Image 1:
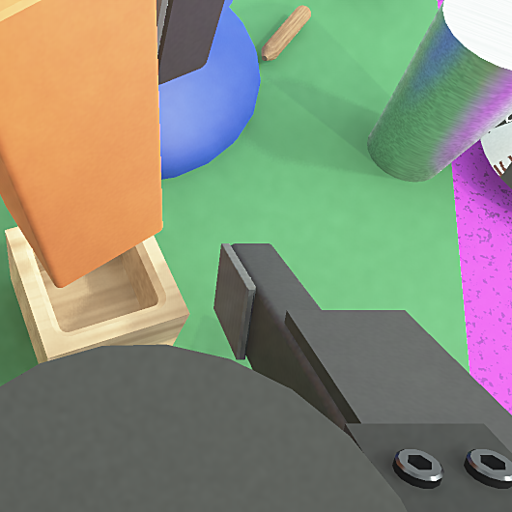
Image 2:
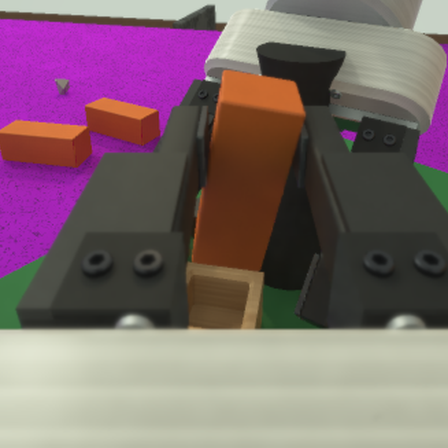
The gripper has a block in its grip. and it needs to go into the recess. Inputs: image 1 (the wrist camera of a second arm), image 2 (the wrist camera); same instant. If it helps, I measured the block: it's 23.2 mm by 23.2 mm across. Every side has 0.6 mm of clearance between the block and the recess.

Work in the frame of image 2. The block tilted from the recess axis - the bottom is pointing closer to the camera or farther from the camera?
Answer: farther
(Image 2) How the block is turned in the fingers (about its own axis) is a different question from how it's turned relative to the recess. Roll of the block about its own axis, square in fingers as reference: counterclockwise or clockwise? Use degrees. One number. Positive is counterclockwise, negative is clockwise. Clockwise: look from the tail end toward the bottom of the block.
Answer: 0
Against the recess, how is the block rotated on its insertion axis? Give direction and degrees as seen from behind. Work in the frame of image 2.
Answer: Anticlockwise 10°
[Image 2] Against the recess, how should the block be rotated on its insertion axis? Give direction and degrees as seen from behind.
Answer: Clockwise 10°
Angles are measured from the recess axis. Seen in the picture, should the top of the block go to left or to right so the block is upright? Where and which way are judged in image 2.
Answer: left
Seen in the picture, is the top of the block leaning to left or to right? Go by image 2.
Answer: right
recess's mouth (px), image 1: [94, 270]
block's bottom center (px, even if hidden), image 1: [81, 216]
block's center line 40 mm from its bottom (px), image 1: [42, 65]
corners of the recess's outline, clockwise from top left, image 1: [29, 241], [123, 215], [162, 301], [61, 332]
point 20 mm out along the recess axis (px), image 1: [101, 227]
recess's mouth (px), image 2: [214, 298]
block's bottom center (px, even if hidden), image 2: [226, 242]
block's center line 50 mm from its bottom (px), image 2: [255, 119]
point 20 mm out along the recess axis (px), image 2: [213, 257]
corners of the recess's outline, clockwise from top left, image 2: [191, 271], [250, 279], [240, 331], [173, 320]
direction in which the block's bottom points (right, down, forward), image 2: [-0.18, 0.87, 0.46]
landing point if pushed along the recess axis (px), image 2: [226, 300]
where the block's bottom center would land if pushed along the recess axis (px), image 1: [75, 277]
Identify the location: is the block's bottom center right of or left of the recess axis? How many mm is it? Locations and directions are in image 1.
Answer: left, 4.2 mm
